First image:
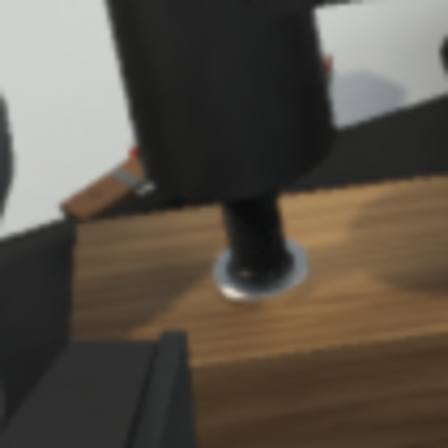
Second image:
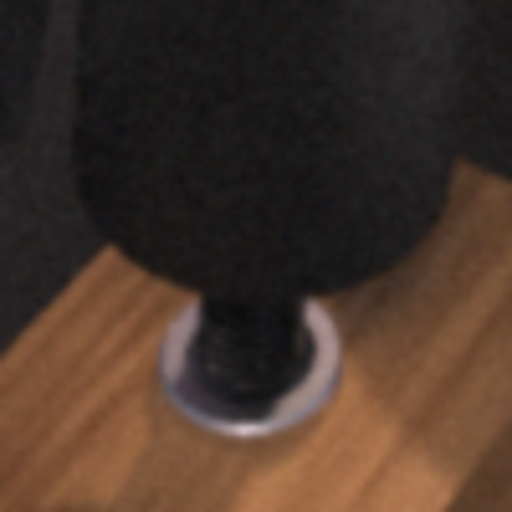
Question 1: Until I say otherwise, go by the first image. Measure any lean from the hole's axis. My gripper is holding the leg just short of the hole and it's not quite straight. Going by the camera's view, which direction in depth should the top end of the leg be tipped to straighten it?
Toward the camera
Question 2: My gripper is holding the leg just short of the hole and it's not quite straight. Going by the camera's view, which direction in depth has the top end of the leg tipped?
Away from the camera
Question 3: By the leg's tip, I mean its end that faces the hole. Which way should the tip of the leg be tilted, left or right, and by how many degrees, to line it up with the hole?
Left, 2 degrees
